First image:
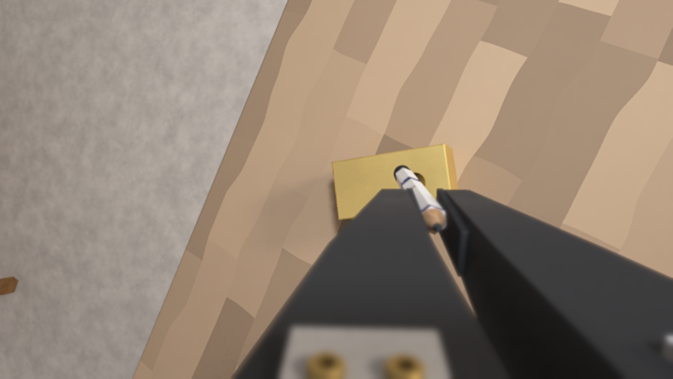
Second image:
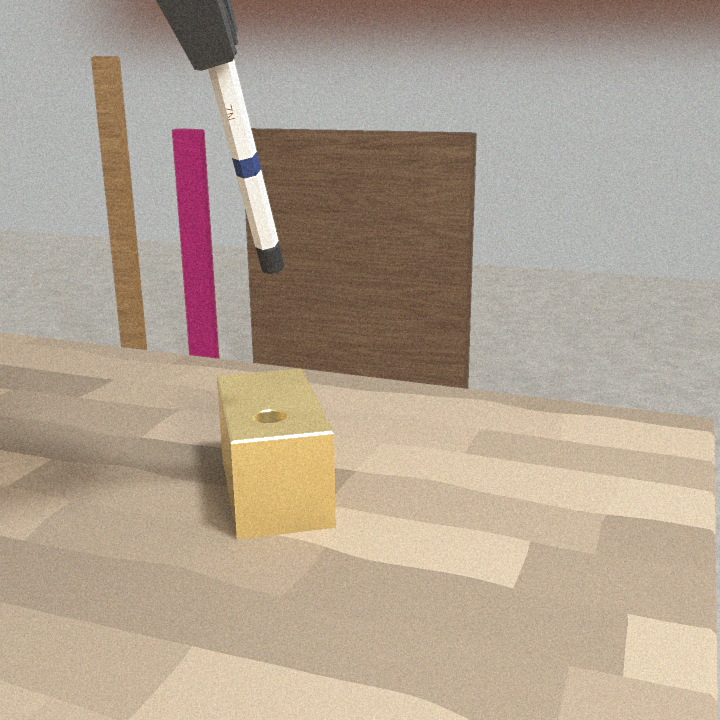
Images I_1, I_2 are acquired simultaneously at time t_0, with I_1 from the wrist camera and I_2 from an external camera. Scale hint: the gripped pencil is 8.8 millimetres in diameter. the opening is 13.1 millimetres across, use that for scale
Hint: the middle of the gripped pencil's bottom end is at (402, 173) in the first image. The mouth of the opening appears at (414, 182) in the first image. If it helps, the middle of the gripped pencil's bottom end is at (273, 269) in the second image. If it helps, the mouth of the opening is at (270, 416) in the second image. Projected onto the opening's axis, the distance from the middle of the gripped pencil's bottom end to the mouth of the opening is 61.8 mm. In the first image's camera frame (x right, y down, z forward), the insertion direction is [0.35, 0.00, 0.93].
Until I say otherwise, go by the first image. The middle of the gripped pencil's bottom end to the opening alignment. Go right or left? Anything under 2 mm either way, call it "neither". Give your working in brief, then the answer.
Leading end at (402, 173), opening at (414, 182)
Gap along the axis ≈ 61.8 mm
Pushed straight in, it lands at (423, 176)
Its miss has a component of 9.1 px right
Scale that way ≈ 1.57 px/mm
Offset = 9.1 / 1.57 = 5.8 mm
Final answer: Left
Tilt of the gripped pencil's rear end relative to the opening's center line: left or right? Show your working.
Leading end at (402, 173)
50 mm back along its center line: (413, 190)
If it were straight, that would be at (374, 169)
The difference has a component of 36.5 px right
At about 2.39 px/mm, that's 36.5 / 2.39 = 15.3 mm
Its rear end leans asin(15.3 / 50) = 18° that way, so its leading end points left
Final answer: Right
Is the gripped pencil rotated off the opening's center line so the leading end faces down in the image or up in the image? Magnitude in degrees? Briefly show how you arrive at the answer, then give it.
Leading end at (402, 173)
50 mm back along its center line: (413, 190)
If it were straight, that would be at (374, 169)
The difference has a component of 21.4 px down in the image
At about 2.44 px/mm, that's 21.4 / 2.44 = 8.8 mm
Its rear end leans asin(8.8 / 50) = 10° that way, so its leading end points up in the image
Final answer: 10° up
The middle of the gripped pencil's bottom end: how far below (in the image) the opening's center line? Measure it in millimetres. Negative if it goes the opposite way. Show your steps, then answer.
Leading end at (402, 173), opening at (414, 182)
Gap along the axis ≈ 61.8 mm
Pushed straight in, it lands at (423, 176)
Its miss has a component of 6.1 px up in the image
Scale that way ≈ 1.57 px/mm
Offset = 6.1 / 1.57 = 3.9 mm
Final answer: -3.9
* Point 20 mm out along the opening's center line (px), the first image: (408, 182)
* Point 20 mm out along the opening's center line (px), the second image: (268, 369)
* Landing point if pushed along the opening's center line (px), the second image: (279, 421)
